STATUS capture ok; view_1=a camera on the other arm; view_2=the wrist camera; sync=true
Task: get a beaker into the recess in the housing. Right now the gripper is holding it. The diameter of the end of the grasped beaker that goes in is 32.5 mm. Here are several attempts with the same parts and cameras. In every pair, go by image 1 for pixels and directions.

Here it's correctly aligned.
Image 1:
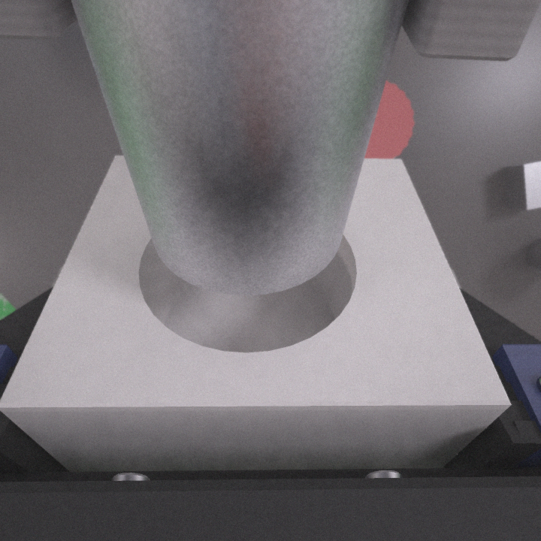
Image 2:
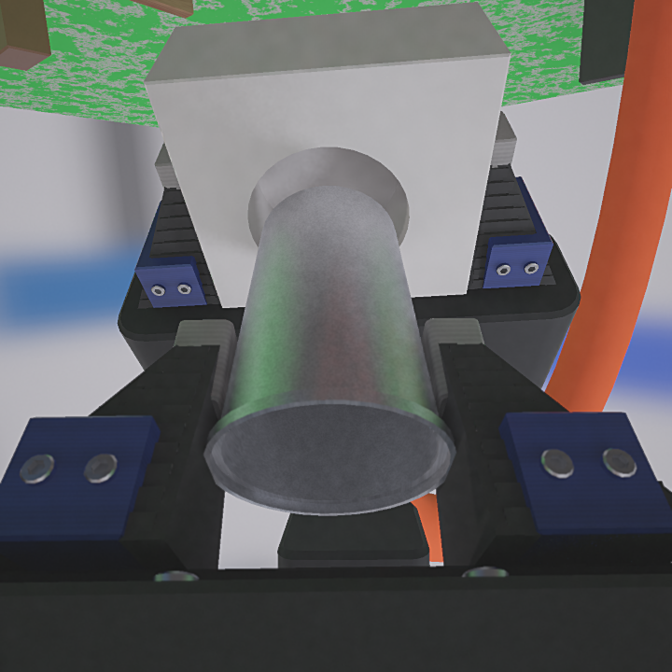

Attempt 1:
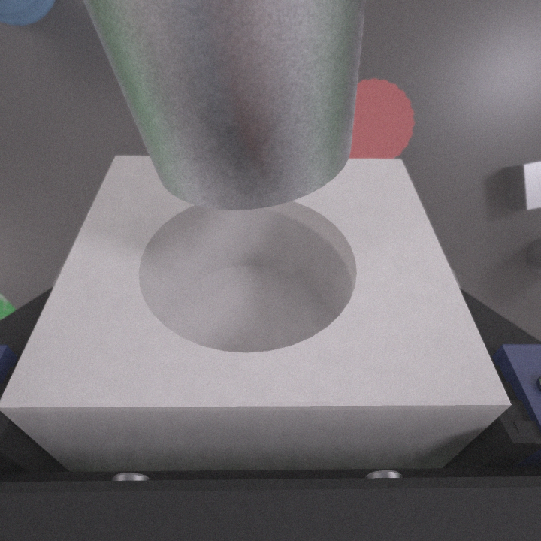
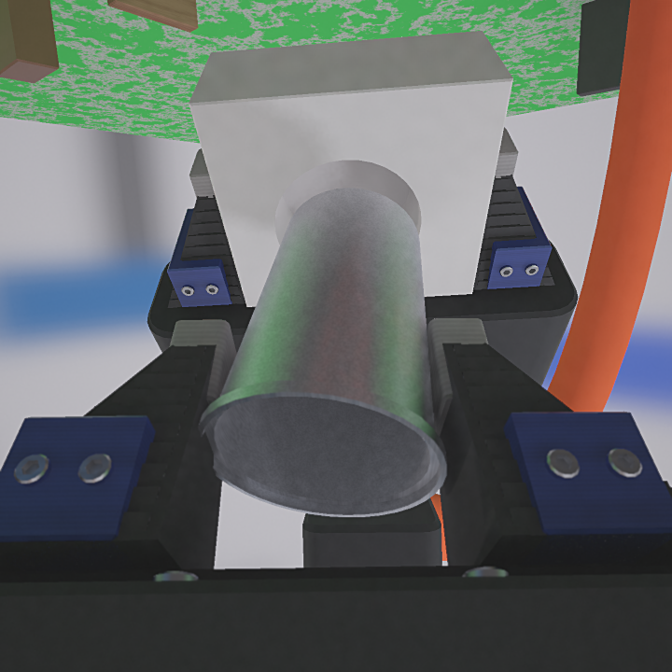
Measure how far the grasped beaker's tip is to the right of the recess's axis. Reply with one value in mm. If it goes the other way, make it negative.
1
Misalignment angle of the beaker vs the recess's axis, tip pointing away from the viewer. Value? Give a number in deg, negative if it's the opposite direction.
-1
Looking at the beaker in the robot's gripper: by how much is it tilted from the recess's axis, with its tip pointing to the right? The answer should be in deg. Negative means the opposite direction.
7
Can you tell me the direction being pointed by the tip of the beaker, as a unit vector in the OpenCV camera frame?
[0.11, 0.68, 0.72]

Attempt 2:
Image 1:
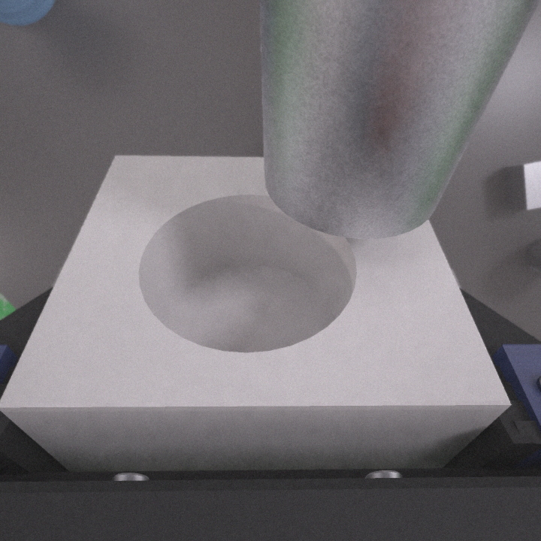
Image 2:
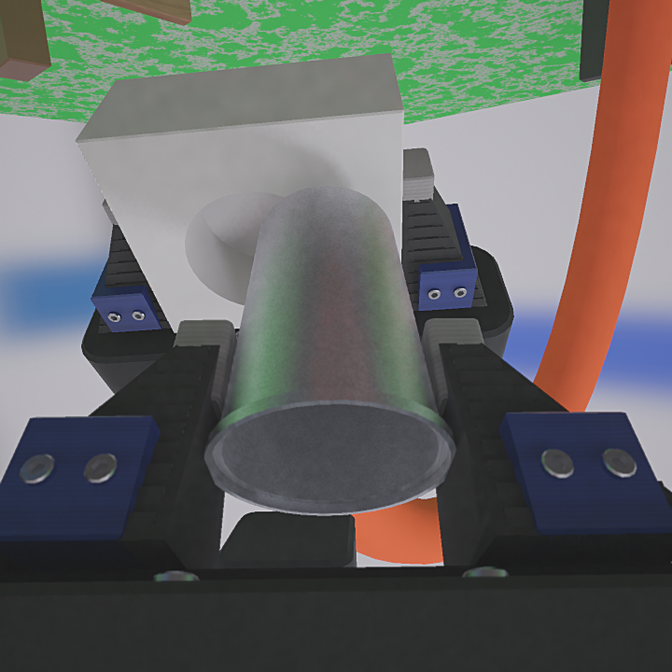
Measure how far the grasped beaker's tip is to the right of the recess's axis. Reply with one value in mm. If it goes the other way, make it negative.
18
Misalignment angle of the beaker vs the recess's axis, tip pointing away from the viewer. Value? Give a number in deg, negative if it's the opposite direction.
0
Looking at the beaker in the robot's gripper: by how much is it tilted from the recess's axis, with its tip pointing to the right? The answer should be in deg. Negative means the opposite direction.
-1
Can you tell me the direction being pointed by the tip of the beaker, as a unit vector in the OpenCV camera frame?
[-0.04, 0.68, 0.73]

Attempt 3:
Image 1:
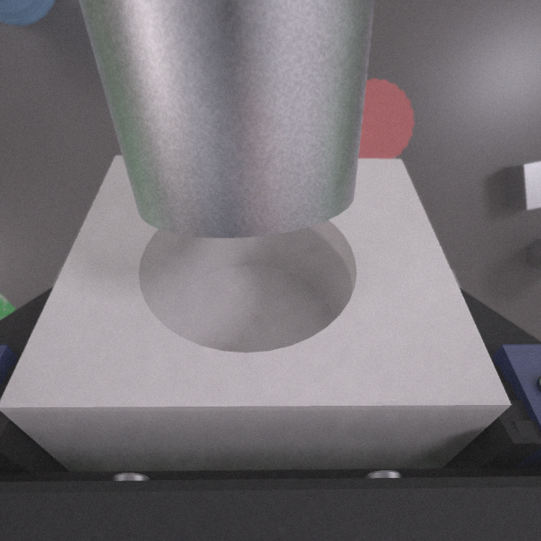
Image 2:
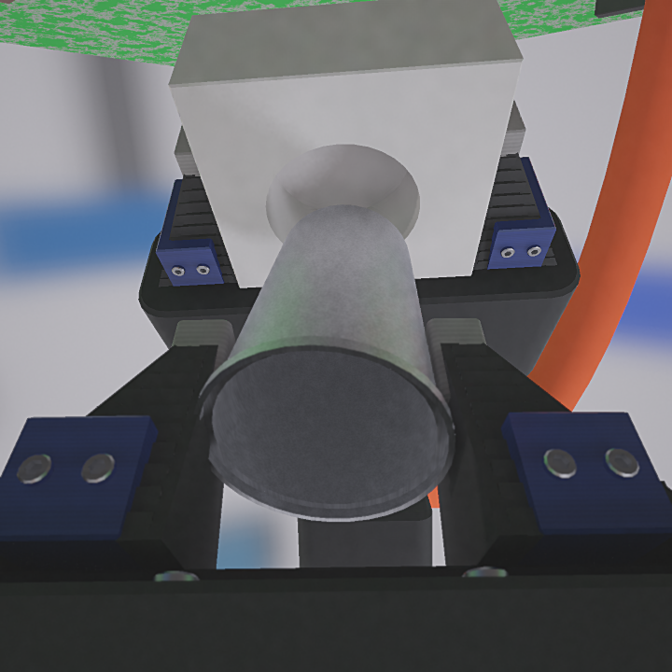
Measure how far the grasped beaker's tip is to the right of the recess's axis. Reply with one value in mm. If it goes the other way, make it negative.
0
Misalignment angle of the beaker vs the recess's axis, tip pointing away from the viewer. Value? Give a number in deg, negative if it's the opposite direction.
-19
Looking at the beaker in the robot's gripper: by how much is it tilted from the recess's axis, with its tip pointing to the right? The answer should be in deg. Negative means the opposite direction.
3
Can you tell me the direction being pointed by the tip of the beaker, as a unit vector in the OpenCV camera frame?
[0.05, 0.88, 0.48]

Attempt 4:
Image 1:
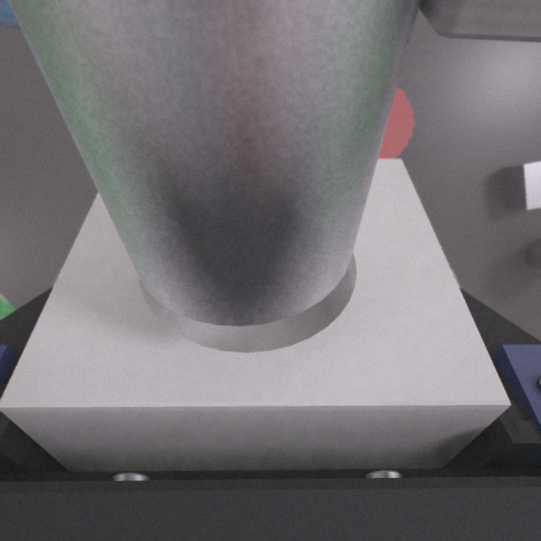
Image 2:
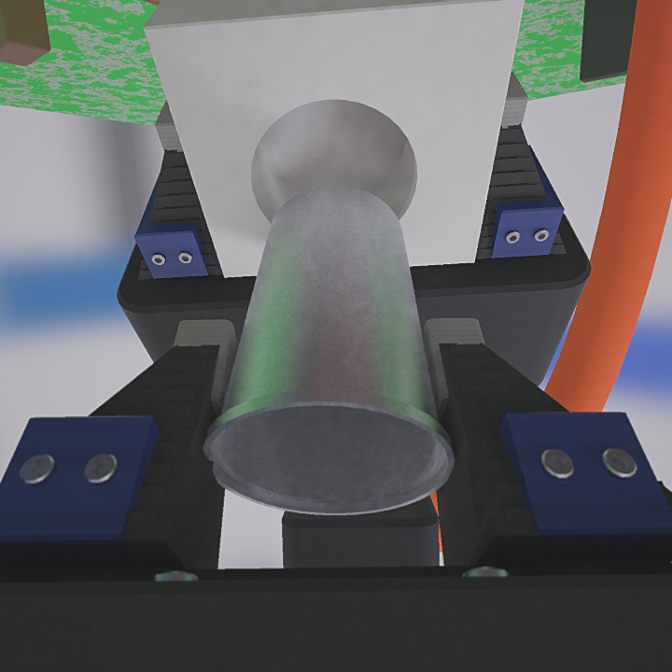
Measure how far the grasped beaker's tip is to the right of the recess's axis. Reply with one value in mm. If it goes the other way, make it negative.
-1
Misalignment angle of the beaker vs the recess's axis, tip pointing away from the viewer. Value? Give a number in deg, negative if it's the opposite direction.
0
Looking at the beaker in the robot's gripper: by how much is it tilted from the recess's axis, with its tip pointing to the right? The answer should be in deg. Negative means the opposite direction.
2
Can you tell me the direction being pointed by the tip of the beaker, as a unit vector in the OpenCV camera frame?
[0.01, 0.68, 0.74]
